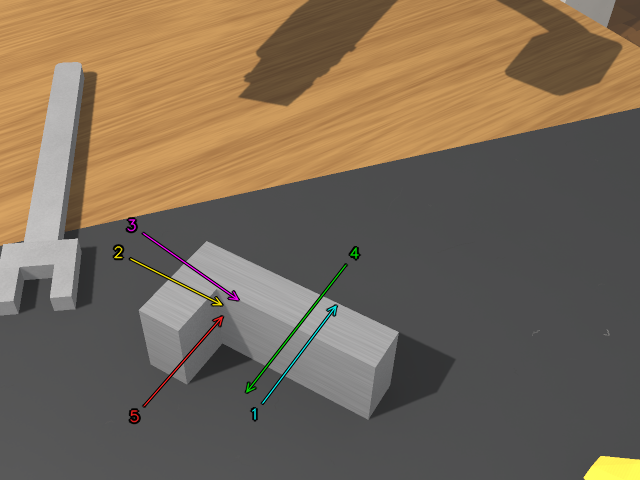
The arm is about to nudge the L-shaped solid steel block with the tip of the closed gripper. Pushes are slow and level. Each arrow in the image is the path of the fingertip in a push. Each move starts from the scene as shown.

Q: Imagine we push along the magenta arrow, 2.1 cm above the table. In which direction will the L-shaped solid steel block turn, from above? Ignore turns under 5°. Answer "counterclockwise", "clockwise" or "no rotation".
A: no rotation

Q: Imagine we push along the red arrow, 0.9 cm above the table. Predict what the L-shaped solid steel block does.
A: It slides, and turns clockwise by about 35° (seen from above).

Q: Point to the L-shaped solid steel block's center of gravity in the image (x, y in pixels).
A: (263, 328)
